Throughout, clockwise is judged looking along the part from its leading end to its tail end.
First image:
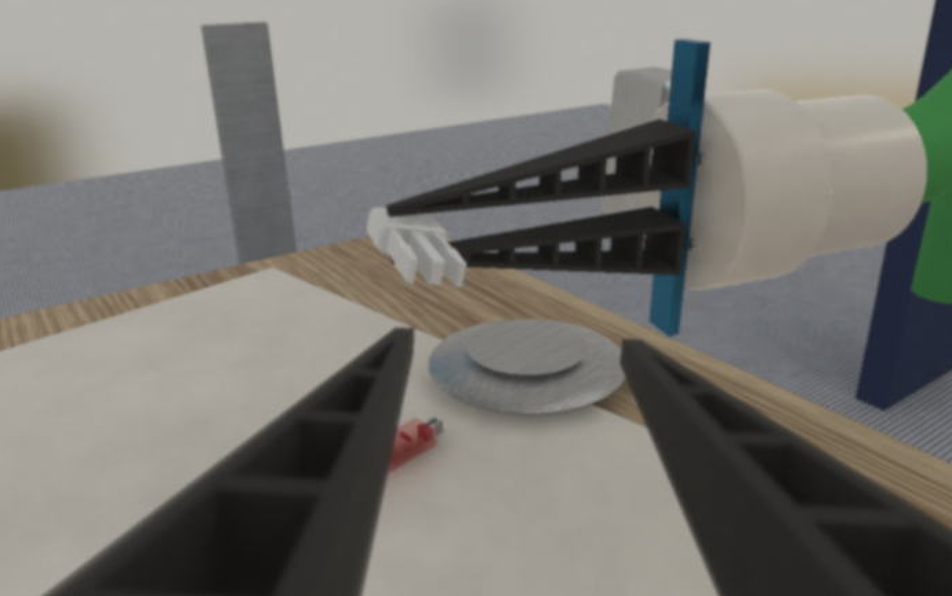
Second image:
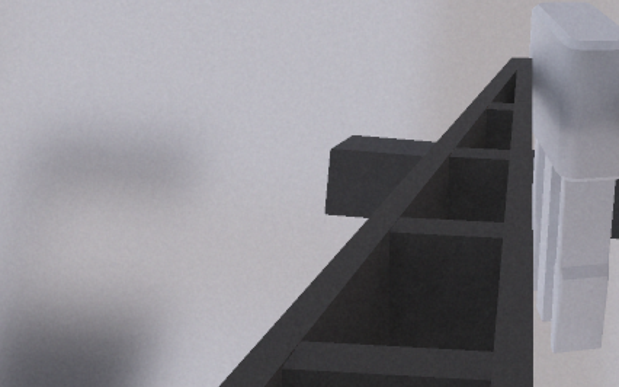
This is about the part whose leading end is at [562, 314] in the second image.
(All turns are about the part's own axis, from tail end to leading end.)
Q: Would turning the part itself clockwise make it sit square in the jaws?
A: no
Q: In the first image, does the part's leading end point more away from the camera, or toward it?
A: toward
